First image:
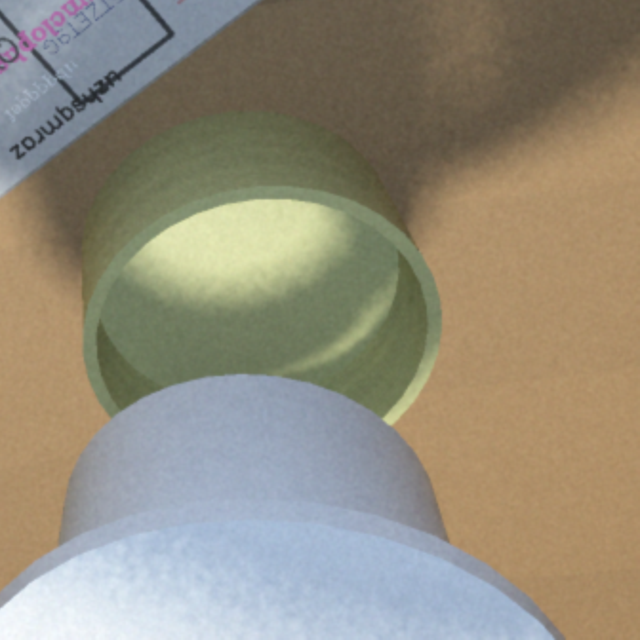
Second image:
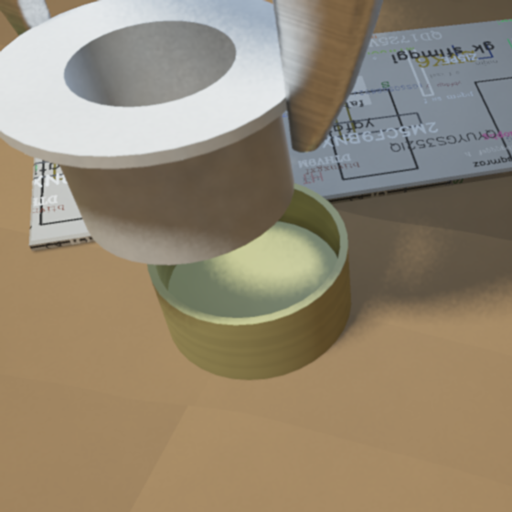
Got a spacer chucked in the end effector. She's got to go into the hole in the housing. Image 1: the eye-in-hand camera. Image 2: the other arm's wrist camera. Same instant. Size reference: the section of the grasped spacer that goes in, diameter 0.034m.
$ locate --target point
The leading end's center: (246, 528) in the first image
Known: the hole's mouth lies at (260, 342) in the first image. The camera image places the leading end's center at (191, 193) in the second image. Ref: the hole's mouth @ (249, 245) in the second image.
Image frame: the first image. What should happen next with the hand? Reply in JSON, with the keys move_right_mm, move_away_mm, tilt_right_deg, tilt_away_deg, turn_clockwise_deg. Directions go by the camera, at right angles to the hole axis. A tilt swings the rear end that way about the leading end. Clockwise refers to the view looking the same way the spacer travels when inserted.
{"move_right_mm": 5.2, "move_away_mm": -6.4, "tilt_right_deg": 5, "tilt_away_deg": 4, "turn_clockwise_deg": 0}
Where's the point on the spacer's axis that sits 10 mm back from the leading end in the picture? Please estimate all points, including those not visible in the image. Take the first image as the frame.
(252, 611)
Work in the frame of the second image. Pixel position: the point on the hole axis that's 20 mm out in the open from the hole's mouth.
(233, 168)
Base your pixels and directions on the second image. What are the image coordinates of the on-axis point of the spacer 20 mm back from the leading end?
(160, 90)
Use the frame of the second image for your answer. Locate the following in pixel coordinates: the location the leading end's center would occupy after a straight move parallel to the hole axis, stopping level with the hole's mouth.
(210, 266)
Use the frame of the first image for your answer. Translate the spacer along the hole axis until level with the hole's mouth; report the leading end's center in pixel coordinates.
(222, 398)
